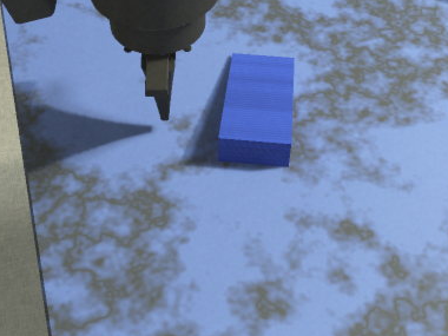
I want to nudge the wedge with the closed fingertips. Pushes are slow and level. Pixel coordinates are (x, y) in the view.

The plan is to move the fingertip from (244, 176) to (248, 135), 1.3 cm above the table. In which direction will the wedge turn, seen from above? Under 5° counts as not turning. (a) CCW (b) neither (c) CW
b
